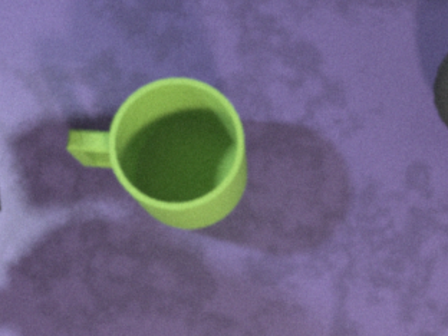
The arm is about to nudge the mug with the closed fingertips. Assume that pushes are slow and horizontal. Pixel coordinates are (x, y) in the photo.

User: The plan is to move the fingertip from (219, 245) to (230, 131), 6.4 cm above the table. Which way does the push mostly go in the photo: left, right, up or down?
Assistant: up

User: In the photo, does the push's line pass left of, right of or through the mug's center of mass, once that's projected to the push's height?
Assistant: Right of it

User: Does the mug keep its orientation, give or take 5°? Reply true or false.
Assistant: false
